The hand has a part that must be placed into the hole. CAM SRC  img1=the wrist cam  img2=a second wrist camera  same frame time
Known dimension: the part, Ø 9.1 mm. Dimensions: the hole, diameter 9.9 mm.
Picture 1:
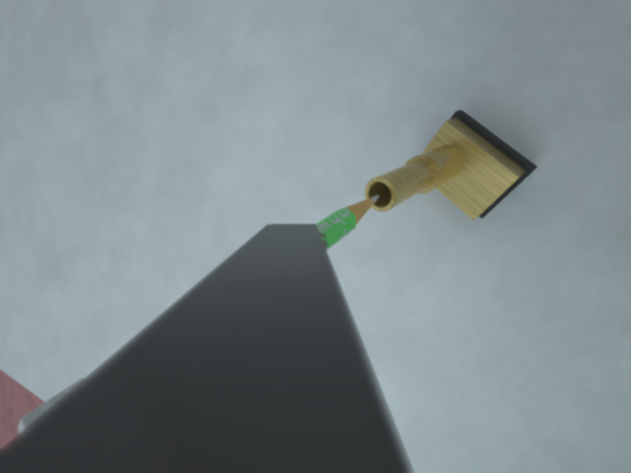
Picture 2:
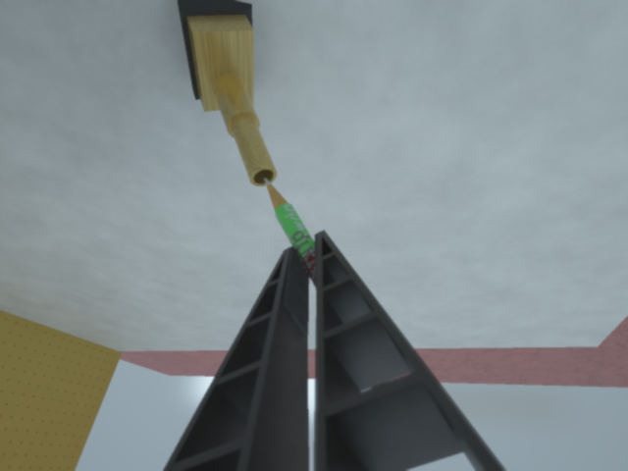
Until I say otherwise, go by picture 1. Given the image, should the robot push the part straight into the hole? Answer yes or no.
No. Swing the part's back end 6° toward the top of the picture and 4° nearer to the camera, pivoting on its leading end. Then guide it straight in.
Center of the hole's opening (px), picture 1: [379, 195]
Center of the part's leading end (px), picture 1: [377, 196]
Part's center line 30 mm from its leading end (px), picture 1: [330, 230]
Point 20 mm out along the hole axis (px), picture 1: [349, 209]
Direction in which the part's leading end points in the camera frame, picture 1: [0.63, -0.45, 0.63]
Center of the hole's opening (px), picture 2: [263, 177]
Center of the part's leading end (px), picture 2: [265, 178]
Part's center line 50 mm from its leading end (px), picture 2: [312, 259]
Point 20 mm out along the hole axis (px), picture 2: [276, 209]
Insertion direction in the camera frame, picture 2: [-0.35, -0.82, 0.45]
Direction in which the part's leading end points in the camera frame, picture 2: [-0.45, -0.76, 0.47]
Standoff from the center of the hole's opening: 1.1 mm
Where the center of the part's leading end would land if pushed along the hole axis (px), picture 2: [264, 177]
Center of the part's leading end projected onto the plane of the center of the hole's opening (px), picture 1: [379, 195]
